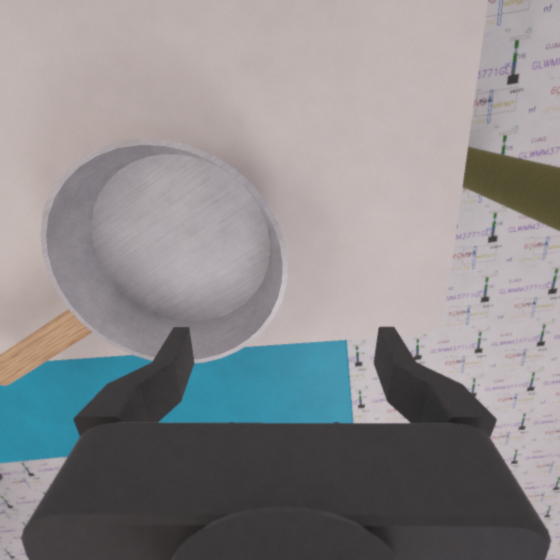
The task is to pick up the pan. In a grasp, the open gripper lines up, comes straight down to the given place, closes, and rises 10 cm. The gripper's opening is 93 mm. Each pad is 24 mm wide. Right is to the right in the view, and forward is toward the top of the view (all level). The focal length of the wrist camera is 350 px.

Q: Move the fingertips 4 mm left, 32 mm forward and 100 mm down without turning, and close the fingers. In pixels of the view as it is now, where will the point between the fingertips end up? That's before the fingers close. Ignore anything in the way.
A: (278, 225)

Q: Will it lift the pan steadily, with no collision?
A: No.

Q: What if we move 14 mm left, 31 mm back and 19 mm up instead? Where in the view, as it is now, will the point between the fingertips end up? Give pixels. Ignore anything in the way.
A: (255, 420)

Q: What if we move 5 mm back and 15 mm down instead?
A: (283, 336)
